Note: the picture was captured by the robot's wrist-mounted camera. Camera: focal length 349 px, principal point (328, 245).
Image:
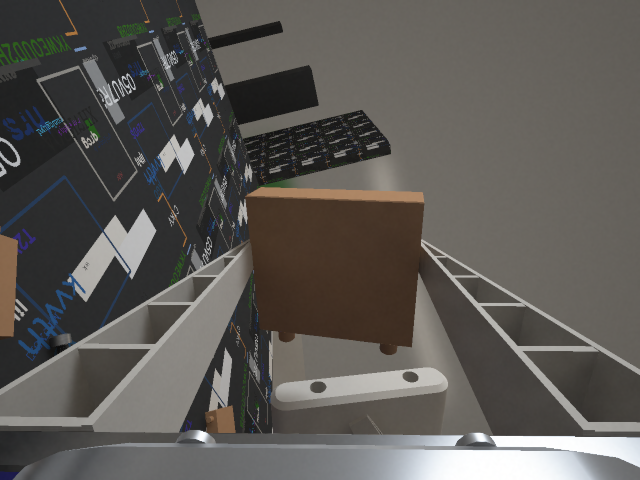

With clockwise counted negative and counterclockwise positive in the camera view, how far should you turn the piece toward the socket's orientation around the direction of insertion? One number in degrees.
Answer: +21°
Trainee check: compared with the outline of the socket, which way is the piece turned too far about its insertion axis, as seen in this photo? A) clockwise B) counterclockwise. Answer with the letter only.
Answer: A
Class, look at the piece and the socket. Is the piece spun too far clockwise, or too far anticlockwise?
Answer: clockwise
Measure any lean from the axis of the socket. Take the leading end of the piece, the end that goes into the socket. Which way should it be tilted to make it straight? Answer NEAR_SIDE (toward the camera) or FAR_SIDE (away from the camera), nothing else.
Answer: NEAR_SIDE
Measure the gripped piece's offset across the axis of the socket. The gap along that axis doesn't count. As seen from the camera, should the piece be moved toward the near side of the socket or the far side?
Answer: far
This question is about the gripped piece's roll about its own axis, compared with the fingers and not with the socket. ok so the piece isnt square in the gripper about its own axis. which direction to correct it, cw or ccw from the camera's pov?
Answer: ccw
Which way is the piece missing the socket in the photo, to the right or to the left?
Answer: It's missing it to the left.
